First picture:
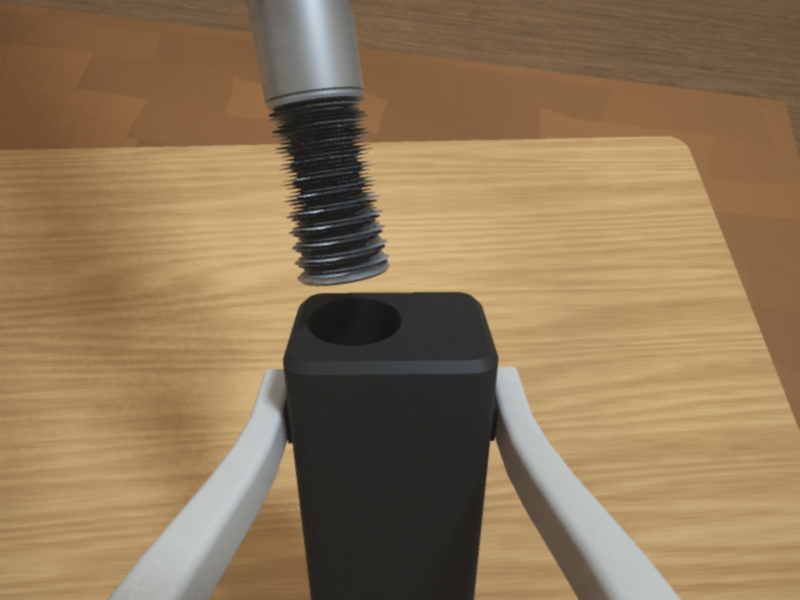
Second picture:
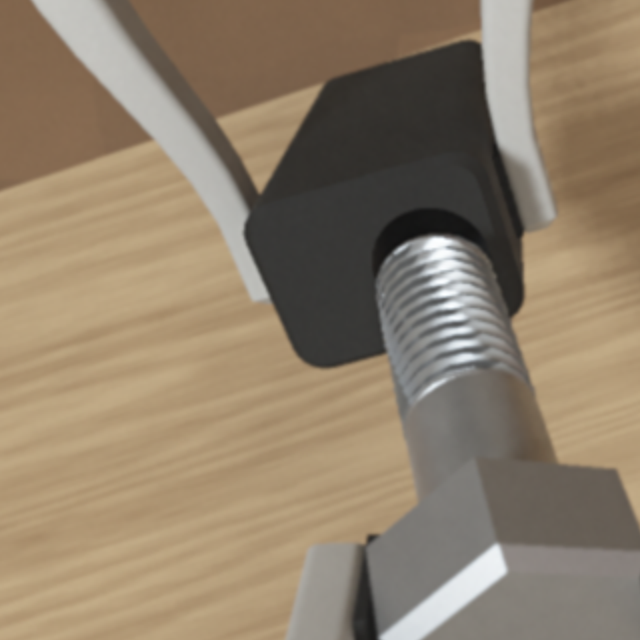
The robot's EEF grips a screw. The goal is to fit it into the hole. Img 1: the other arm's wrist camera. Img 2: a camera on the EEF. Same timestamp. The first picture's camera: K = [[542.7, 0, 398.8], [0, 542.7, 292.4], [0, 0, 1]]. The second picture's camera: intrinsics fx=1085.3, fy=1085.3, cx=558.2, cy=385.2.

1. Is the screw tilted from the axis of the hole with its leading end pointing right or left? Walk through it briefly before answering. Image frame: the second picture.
Leading end at (434, 282)
50 mm back along its center line: (492, 496)
If it were straight, that would be at (413, 444)
The difference has a component of 87.2 px right
At about 7.82 px/mm, that's 87.2 / 7.82 = 11.2 mm
Its back end leans asin(11.2 / 50) = 13° that way, so its leading end points left
Answer: left

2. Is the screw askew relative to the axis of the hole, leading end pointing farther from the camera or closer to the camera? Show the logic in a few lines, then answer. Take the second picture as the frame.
Leading end at (434, 282)
50 mm back along its center line: (492, 496)
If it were straight, that would be at (413, 444)
The difference has a component of 49.9 px farther from the camera
At about 6.51 px/mm, that's 49.9 / 6.51 = 7.7 mm
Its back end leans asin(7.7 / 50) = 9° that way, so its leading end points closer to the camera
Answer: closer

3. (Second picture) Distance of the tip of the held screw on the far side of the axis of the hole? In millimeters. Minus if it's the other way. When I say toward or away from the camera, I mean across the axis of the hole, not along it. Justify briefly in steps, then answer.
The second picture: leading end at (434, 282), hole at (431, 264)
The first picture: leading end at (344, 274), hole at (354, 320)
Let g be the gap along the axis, d the offset away from the second picture's camera, and s the offset to the right in the second picture
s ≈ 0.8 mm
In the second picture it looks 2.9 mm out along the axis: 0.39 g + 0.92 d - 0.01 s = 2.9
In the first picture it looks 9.7 mm out along the axis: 0.86 g + 0.44 d + 0.25 s = 9.7
Solving: g = 12.0 mm, d = -1.9 mm
Answer: -1.9

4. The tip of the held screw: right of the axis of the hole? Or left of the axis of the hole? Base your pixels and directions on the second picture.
right
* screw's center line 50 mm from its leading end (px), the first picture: (302, 18)
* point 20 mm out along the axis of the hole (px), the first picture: (351, 236)
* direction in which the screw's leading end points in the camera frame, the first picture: [0.14, 0.96, 0.24]
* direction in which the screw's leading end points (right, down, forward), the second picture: [-0.24, -0.63, 0.74]
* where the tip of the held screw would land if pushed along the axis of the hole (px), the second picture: (438, 255)
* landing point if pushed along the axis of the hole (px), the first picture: (347, 323)

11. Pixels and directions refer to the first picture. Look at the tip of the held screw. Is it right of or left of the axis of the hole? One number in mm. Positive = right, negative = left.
-1.7
